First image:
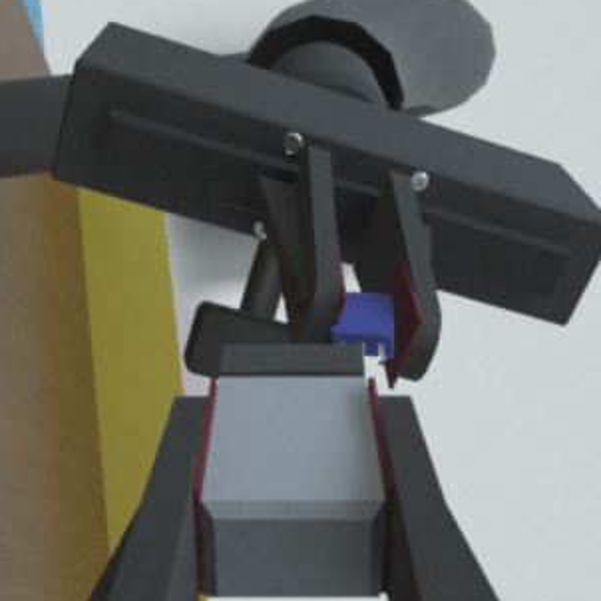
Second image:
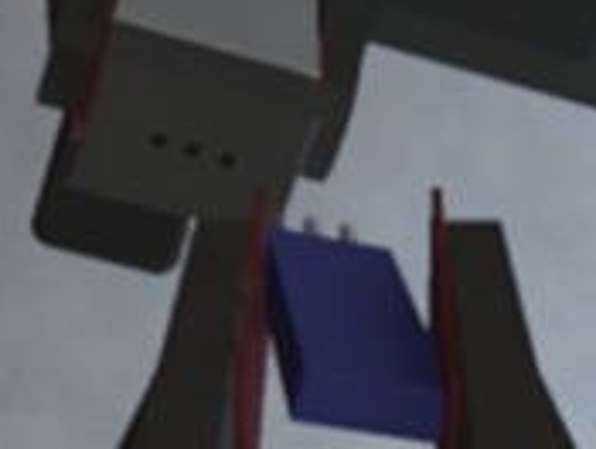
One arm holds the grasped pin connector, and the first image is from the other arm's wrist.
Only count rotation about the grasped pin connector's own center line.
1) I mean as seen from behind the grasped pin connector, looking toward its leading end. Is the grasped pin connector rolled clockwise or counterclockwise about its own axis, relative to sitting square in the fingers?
clockwise

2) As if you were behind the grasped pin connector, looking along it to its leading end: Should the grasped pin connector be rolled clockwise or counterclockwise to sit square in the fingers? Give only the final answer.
counterclockwise
